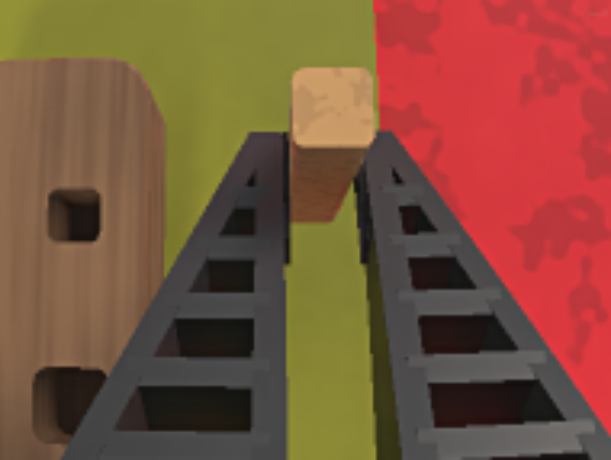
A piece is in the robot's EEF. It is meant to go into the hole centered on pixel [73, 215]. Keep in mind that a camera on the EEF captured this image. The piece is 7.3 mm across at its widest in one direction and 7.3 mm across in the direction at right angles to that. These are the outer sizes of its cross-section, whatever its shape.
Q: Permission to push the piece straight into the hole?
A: Not yet. Shift the piece 35 mm to the left and 2 mm toward the bottom of the picture. Then guide it straight in.
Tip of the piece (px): (310,198)
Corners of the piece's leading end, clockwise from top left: (285,173), (335,173), (336,223), (285,223)
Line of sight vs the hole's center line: 15°
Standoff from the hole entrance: 3 mm
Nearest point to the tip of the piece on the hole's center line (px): (69,212)
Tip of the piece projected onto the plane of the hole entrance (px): (309,201)
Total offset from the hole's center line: 35 mm
